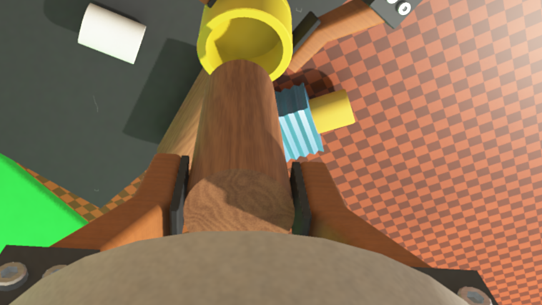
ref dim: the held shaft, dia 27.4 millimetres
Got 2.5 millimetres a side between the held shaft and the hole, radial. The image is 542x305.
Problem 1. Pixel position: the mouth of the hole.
(244, 51)
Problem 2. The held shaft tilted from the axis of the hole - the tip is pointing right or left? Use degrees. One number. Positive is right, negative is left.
-2
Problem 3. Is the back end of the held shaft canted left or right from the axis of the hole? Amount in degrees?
2° right
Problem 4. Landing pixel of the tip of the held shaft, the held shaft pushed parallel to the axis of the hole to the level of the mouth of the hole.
(241, 63)
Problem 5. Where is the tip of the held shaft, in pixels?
(239, 92)
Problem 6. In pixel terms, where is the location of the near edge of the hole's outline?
(247, 17)
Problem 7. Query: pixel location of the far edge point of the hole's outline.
(241, 82)
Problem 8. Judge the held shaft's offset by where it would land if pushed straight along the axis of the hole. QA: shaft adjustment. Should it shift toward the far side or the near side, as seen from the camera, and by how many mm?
Near side, 5.8 mm
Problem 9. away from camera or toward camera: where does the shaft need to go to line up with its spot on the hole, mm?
toward camera, 5.8 mm
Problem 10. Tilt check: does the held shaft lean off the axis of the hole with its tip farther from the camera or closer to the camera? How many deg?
19° farther
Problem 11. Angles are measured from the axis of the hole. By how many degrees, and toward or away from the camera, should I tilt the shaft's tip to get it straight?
19 degrees, toward the camera.
